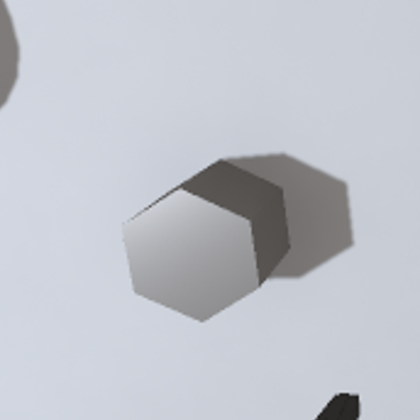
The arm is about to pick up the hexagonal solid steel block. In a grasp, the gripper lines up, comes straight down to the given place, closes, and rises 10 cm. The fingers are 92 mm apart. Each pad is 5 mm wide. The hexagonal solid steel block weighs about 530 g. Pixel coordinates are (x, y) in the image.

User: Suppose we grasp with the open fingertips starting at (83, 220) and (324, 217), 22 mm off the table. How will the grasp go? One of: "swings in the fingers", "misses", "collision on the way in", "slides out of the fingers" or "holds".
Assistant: holds
